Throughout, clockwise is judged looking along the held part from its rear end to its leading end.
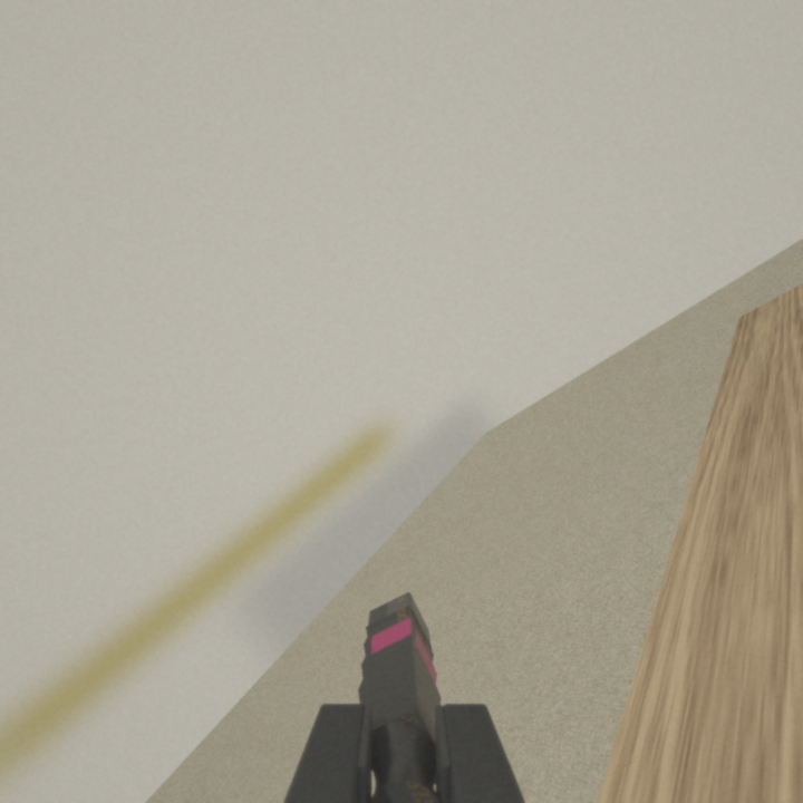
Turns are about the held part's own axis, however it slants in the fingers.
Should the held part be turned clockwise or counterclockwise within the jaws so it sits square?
Clockwise

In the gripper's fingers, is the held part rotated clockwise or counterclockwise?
Counterclockwise
